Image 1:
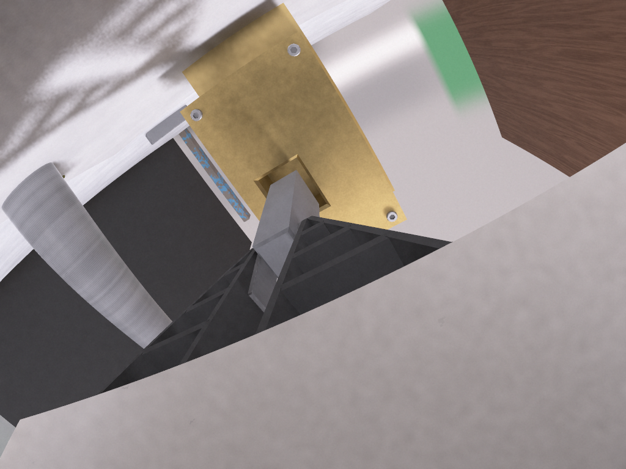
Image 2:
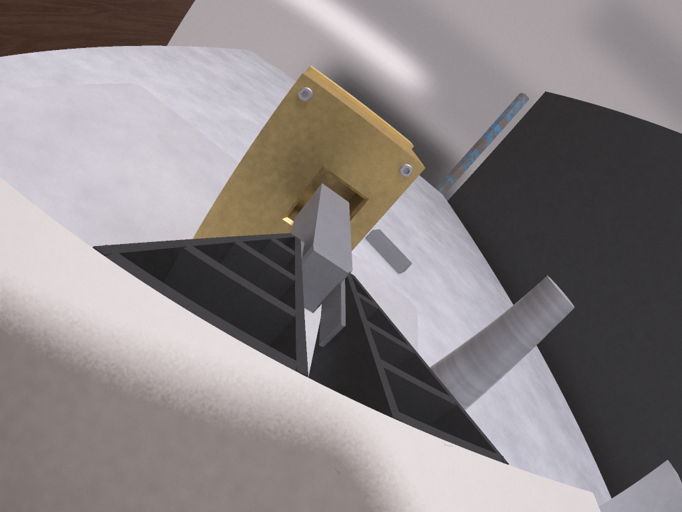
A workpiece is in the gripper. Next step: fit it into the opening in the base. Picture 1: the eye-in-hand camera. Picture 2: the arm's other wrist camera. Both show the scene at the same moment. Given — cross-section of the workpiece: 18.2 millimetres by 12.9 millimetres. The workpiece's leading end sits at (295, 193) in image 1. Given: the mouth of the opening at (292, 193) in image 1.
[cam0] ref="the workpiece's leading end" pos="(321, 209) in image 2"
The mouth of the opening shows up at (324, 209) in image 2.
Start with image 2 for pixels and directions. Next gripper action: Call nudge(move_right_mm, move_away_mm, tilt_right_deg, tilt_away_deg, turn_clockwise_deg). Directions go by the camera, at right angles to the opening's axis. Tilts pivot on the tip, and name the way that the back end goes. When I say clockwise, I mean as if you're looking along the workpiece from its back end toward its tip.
nudge(1.3, 0.7, 0, 0, 0)

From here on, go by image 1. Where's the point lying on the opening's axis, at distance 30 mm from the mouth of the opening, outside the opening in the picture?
(288, 225)

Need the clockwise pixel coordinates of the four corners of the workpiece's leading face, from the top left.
(273, 184), (295, 171), (316, 202), (294, 214)

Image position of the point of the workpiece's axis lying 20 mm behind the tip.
(292, 214)

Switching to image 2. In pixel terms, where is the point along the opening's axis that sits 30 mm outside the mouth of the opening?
(321, 244)

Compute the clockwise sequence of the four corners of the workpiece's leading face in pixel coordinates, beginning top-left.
(322, 185), (345, 202), (320, 232), (297, 217)

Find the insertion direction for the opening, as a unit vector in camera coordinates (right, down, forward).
[0.00, -0.49, 0.87]

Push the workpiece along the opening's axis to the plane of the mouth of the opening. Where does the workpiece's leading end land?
(321, 207)

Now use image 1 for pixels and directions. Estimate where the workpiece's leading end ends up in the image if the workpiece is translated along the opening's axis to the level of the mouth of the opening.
(295, 191)
